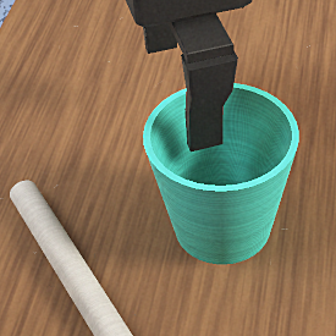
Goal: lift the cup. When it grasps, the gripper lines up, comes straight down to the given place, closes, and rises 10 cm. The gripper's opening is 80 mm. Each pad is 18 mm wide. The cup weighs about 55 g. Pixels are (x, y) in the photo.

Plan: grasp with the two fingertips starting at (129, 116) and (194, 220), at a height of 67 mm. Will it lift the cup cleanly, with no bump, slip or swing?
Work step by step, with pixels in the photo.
Way in: clear.
The fingers overlap it by 6 mm from their tips.
They meet a corner or a slope.
That's too steep for friction to hold.
Answer: No
